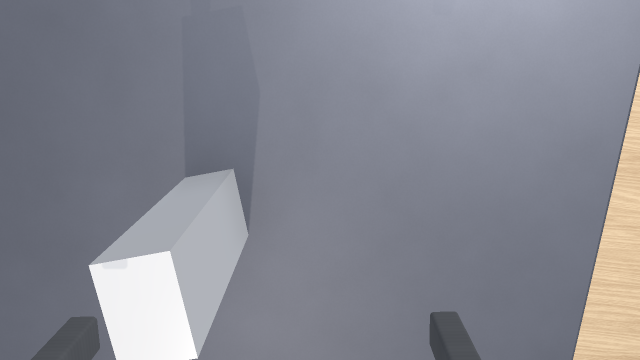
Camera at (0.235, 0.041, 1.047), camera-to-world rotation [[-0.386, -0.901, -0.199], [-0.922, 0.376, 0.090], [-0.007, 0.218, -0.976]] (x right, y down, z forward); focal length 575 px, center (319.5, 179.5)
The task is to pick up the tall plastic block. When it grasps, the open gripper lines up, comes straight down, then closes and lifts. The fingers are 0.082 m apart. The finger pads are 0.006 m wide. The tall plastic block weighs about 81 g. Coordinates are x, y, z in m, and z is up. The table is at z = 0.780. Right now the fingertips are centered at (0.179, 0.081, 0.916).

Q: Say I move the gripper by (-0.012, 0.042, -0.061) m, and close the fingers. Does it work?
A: No

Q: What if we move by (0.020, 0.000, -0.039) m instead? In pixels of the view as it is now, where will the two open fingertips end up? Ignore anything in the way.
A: (117, 218) and (384, 213)
